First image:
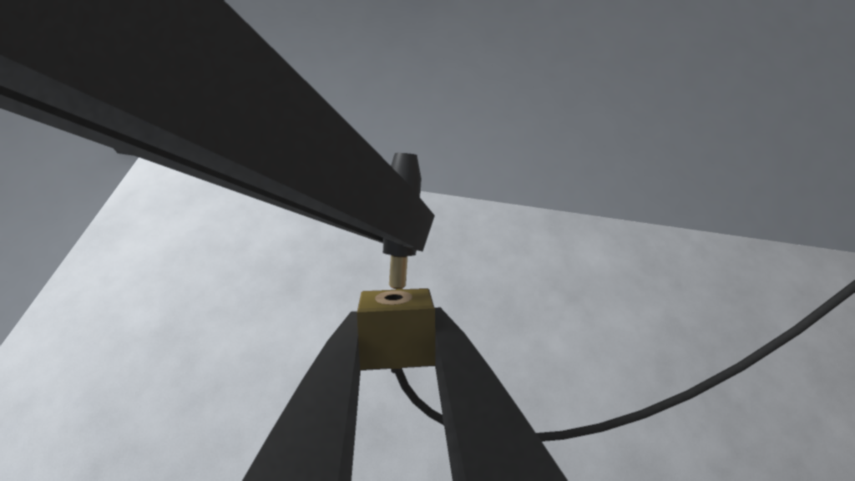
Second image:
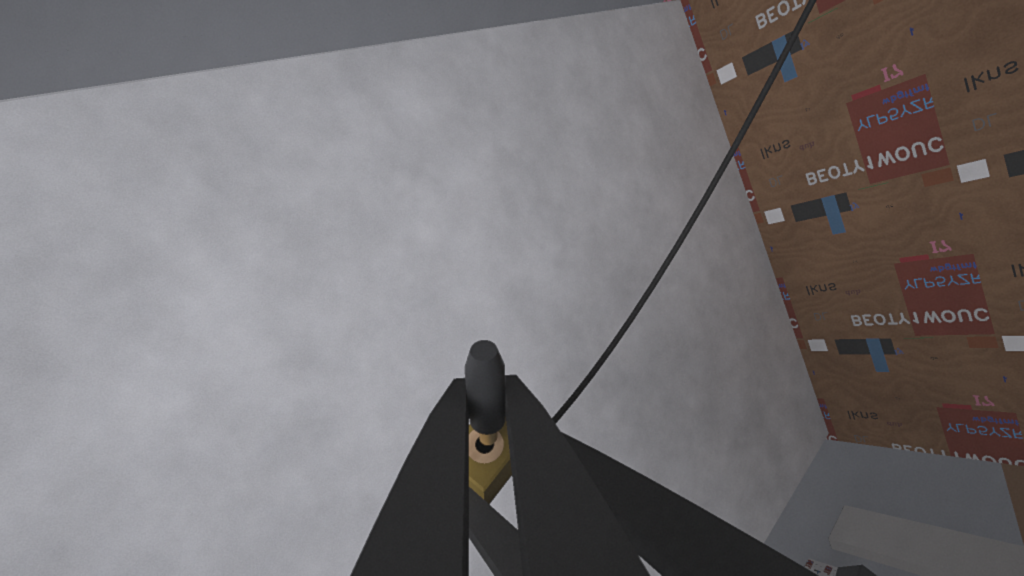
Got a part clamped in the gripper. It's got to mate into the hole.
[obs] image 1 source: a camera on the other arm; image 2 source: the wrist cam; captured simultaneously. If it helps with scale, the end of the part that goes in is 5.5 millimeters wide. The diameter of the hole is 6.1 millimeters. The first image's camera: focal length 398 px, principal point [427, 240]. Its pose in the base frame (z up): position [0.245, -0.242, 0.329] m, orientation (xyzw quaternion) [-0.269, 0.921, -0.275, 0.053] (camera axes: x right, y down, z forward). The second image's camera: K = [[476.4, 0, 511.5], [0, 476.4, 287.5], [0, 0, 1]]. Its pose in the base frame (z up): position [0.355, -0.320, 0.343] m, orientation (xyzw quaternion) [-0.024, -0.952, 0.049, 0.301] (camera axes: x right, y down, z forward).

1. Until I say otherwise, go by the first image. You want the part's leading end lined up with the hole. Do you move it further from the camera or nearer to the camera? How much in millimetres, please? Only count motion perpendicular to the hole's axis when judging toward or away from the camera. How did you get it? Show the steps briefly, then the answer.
The first image: tip at [397, 287], hole at [393, 297]
The second image: tip at [488, 438], hole at [484, 444]
Let g be the gap along the axis, d the offset away from the first image's camera, and s the offset to the right in the first image
s ≈ 1.2 mm
In the first image it looks 2.9 mm out along the axis: 0.94 g + 0.35 d = 2.9
In the second image it looks 1.3 mm across the axis (right is positive): -0.73 d + 0.68 s = 1.3
Solving: g = 3.3 mm, d = -0.7 mm
So: 0.7 mm further

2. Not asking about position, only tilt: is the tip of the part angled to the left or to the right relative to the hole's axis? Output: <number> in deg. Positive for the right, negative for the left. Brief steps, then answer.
Tip at [397, 287]
30 mm back along its center line: [403, 192]
If it were straight, that would be at [394, 192]
The difference has a component of 9.5 px to the right
At about 3.3 px/mm, that's 9.5 / 3.3 = 2.9 mm
Its tail end leans asin(2.9 / 30) = 6° that way, so its tip points to the left
So: -6

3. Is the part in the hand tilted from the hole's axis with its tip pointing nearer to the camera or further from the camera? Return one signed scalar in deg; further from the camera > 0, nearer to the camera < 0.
-6

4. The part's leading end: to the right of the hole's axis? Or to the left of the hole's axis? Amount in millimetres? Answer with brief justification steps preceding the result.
Tip at [397, 287], hole at [393, 297]
Gap along the axis ≈ 3.4 mm
Pushed straight in, it lands at [397, 297]
Its miss has a component of 3.8 px to the right
Scale that way ≈ 3.15 px/mm
Offset = 3.8 / 3.15 = 1.2 mm
So: 1.2 mm right
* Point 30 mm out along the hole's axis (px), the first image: [390, 203]
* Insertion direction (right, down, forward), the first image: [0.01, 0.98, 0.22]
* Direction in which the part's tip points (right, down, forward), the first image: [-0.07, 0.99, 0.12]
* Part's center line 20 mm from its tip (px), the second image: [486, 400]
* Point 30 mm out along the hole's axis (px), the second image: [482, 400]
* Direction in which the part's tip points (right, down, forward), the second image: [0.00, 0.74, 0.67]
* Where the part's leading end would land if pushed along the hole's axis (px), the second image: [488, 442]

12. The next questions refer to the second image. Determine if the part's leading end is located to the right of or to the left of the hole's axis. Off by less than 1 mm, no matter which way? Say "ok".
Right
